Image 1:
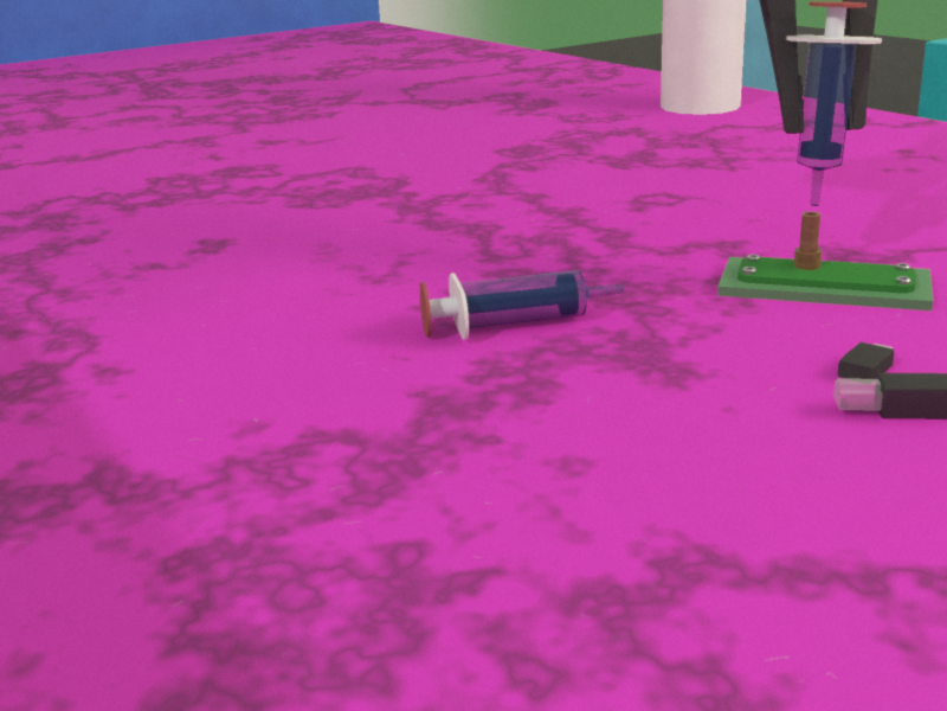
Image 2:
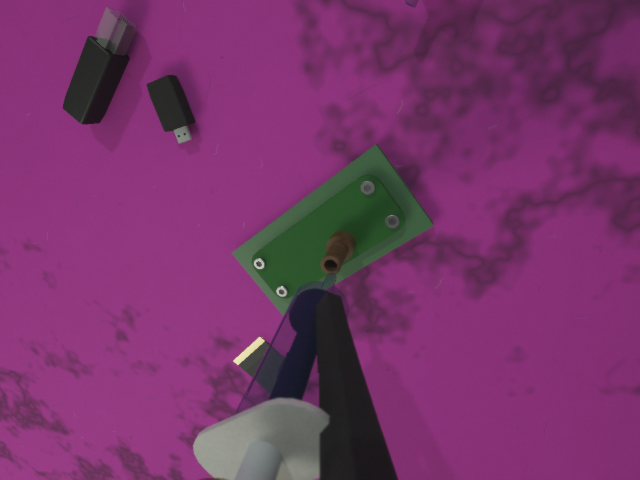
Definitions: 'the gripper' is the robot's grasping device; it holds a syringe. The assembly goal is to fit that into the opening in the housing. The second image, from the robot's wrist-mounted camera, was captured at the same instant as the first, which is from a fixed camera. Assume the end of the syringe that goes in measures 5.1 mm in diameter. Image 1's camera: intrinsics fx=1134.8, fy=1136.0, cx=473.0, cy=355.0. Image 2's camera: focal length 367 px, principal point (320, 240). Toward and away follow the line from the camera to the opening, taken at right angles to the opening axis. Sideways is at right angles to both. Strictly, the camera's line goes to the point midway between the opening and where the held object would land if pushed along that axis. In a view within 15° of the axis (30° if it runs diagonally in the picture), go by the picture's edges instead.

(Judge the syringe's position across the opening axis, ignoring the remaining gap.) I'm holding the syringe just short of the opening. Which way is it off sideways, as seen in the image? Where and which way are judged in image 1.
Right.

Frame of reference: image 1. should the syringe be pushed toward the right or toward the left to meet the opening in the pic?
toward the left

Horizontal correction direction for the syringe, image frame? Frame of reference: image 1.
left

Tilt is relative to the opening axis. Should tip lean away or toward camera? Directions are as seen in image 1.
away

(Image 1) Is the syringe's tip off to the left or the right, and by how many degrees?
The left, 2°

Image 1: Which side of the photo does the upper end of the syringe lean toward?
The right.

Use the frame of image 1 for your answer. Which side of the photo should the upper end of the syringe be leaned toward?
The left.

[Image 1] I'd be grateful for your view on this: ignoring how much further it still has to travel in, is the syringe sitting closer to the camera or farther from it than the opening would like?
farther

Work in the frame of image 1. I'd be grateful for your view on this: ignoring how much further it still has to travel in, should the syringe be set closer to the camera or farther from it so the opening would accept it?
closer
